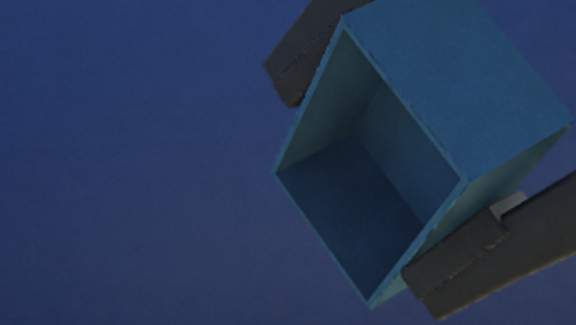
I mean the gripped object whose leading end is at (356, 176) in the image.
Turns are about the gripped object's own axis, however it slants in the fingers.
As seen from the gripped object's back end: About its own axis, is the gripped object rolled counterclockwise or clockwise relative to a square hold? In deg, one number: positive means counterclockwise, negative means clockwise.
-4

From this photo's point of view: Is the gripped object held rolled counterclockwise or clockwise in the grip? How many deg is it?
4° counterclockwise

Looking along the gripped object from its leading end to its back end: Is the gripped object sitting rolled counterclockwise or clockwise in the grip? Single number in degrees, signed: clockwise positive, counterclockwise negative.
-4

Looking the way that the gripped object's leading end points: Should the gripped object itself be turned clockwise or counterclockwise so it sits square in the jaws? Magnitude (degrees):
4° counterclockwise
